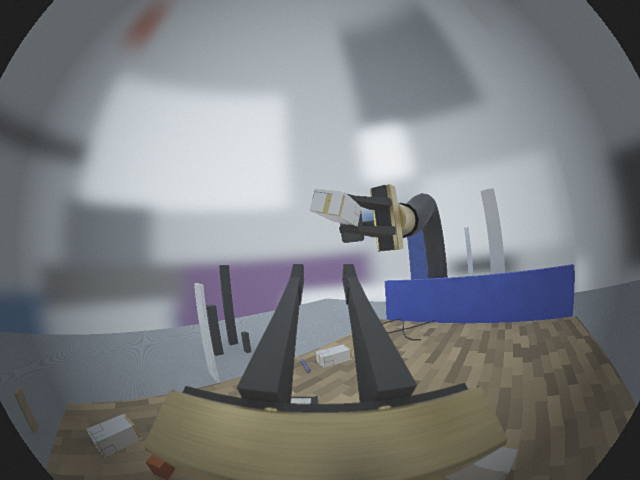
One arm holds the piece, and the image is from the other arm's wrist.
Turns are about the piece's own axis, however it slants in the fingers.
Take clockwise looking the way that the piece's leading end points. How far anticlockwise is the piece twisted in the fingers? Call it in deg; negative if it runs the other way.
19
